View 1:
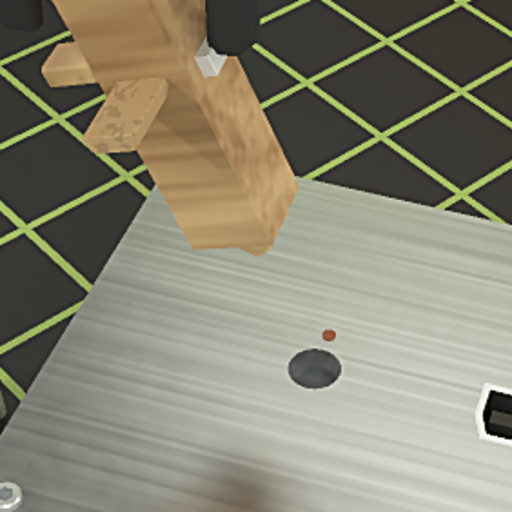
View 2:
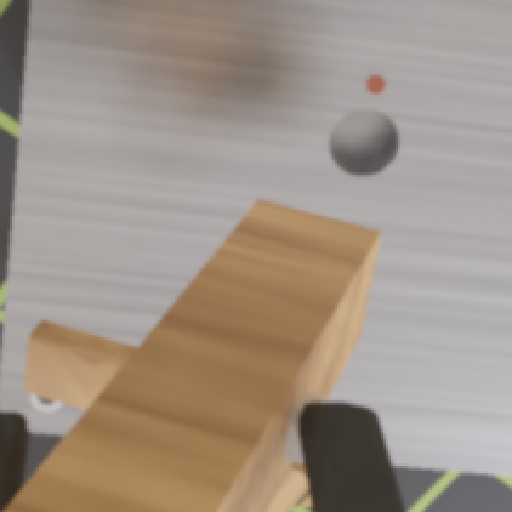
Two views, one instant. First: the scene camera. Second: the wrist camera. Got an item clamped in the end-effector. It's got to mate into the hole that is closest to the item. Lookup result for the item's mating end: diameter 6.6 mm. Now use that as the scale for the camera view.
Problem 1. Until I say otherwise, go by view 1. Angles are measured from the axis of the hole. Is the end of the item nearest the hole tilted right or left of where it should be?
right

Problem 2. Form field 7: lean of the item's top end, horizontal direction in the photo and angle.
Left, 21°

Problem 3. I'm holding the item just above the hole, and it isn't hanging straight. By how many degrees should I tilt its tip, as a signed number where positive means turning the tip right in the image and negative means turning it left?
-21°

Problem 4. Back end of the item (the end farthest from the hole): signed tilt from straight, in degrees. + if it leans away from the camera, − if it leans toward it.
4°

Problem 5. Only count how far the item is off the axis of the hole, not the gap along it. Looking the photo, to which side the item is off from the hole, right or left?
Left

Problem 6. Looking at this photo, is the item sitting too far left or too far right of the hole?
It's sitting too far left.

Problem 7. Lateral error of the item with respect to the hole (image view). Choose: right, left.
Left
